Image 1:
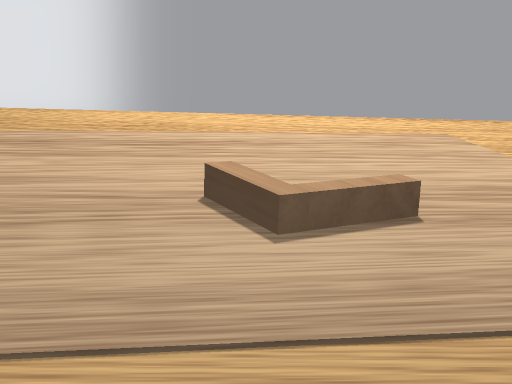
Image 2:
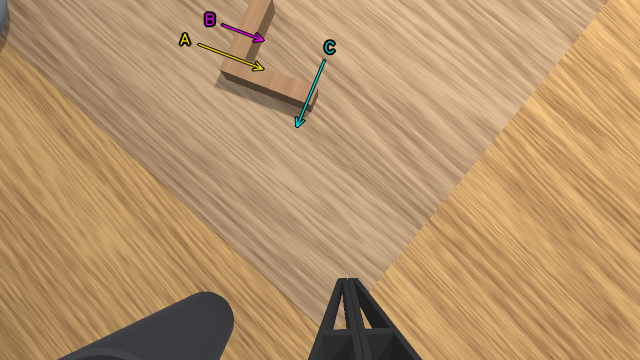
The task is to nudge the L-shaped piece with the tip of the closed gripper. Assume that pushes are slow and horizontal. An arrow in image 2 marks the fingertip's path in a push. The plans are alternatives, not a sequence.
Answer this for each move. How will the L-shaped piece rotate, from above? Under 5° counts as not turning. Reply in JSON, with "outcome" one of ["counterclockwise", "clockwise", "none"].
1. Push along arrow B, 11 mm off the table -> {"outcome": "clockwise"}
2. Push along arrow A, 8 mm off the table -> {"outcome": "counterclockwise"}
